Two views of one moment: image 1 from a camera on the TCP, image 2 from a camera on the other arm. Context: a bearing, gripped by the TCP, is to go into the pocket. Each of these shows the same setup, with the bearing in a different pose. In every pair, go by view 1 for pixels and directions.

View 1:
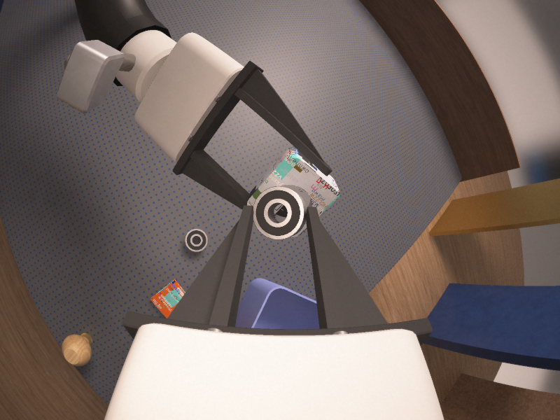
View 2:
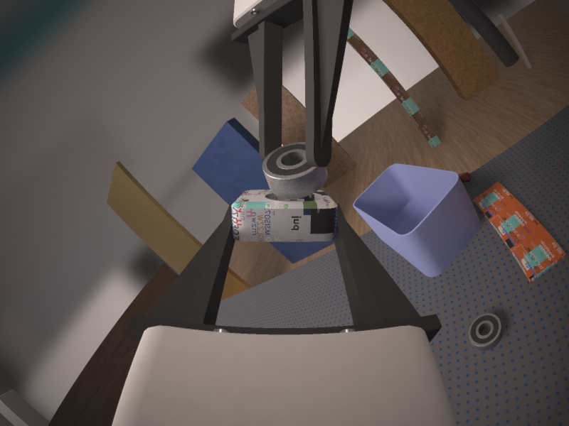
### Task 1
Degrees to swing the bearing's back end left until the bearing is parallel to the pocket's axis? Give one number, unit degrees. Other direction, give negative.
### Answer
-13
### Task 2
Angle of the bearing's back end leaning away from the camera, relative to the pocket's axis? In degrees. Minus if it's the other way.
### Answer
-32
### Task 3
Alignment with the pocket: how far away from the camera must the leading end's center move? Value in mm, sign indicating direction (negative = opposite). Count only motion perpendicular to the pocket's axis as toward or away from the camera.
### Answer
1

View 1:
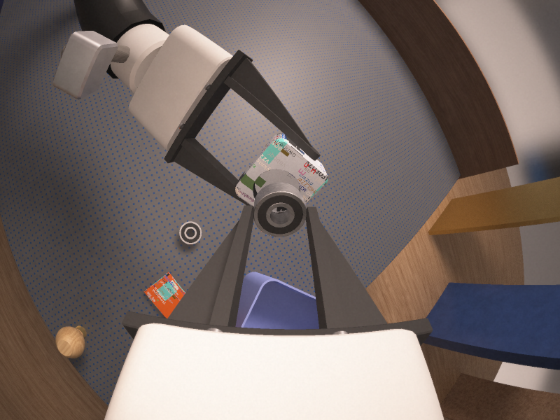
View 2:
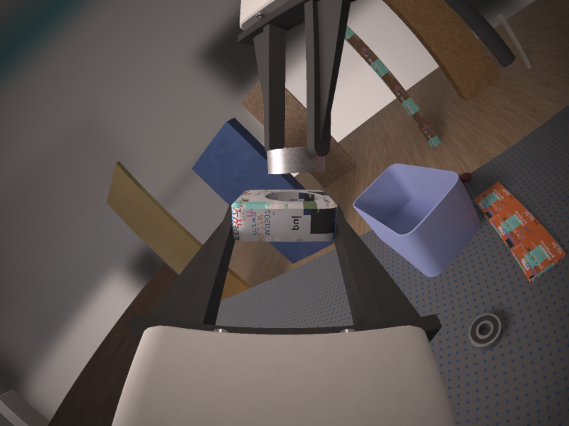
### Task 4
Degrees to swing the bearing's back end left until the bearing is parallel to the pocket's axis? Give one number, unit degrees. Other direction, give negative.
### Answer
5
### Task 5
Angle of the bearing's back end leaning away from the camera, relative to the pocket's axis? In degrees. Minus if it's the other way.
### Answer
0
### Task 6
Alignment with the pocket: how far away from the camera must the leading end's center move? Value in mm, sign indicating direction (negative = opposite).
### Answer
-3

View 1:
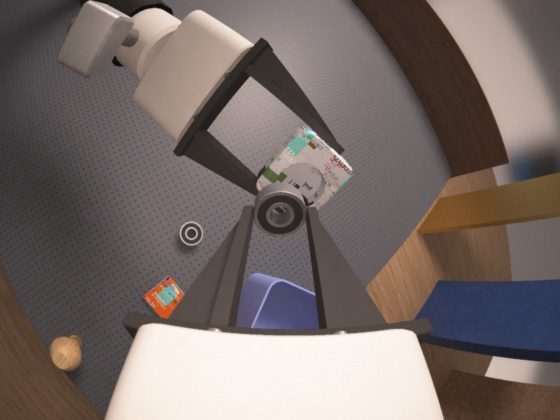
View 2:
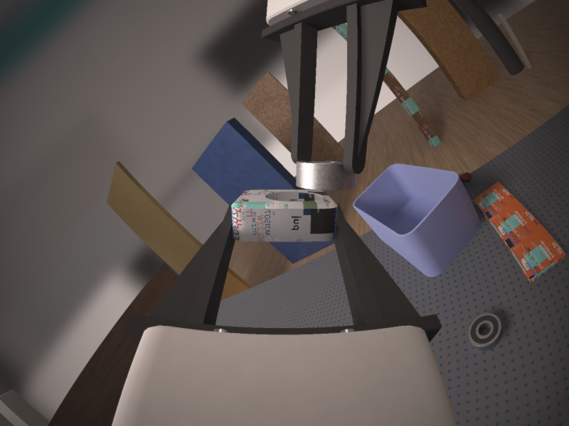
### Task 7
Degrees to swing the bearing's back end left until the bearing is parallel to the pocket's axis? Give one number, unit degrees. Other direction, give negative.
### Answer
0
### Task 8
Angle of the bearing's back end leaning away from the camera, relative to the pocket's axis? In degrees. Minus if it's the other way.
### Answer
0
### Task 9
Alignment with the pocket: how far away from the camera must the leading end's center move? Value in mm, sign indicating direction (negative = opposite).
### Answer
-7

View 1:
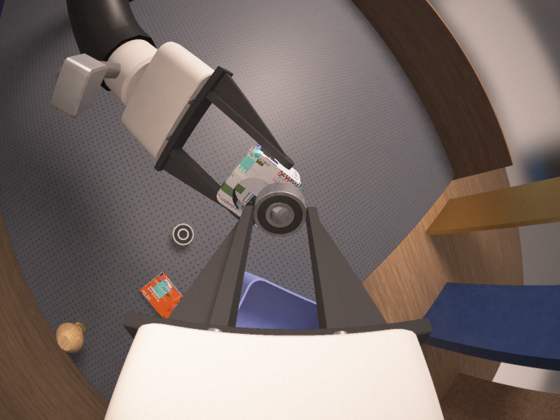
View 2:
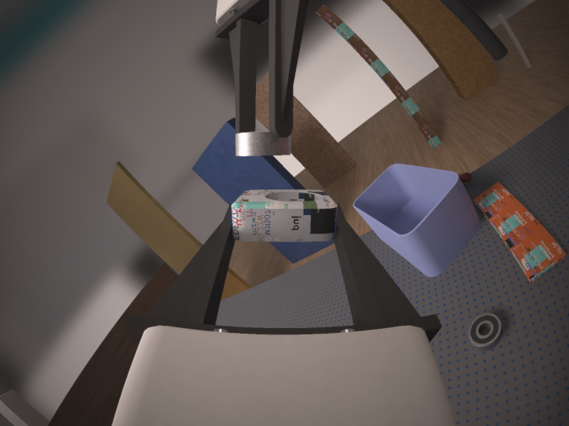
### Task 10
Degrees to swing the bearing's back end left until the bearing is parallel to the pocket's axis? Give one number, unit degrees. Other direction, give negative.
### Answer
0
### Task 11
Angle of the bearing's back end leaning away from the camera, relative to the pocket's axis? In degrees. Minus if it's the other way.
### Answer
0
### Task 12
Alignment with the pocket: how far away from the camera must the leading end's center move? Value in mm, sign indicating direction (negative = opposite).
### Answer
9

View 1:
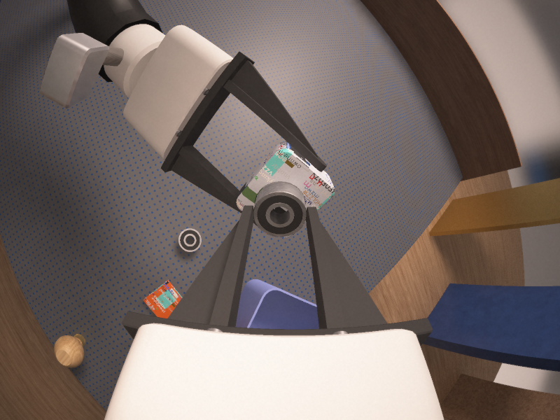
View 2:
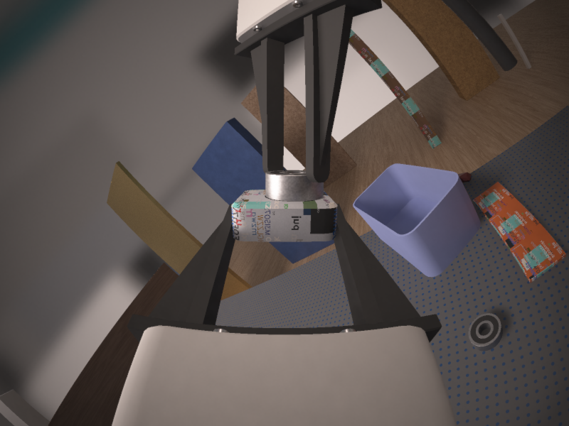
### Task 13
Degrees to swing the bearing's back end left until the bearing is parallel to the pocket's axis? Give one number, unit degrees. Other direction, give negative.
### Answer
0
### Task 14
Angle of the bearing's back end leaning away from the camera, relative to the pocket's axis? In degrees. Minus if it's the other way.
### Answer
0
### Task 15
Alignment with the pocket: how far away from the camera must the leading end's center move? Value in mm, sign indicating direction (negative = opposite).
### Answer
0

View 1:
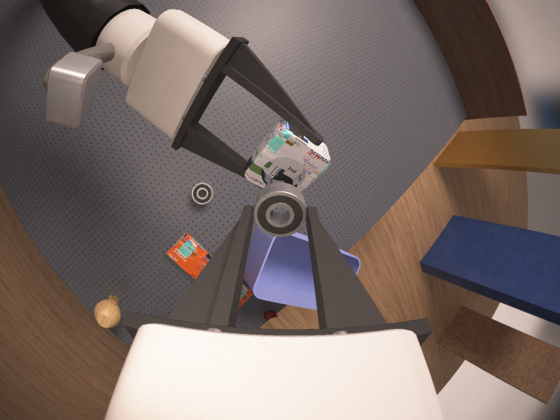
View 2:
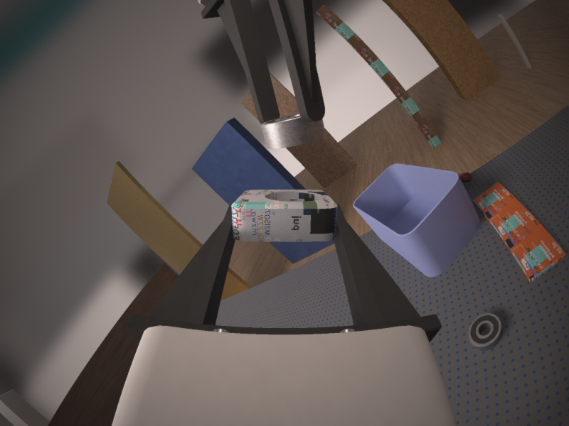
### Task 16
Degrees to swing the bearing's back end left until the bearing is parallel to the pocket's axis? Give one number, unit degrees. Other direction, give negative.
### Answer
-1
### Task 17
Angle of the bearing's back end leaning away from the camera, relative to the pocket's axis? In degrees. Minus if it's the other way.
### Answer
-18
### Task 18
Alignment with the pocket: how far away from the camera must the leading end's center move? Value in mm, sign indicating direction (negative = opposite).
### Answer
1
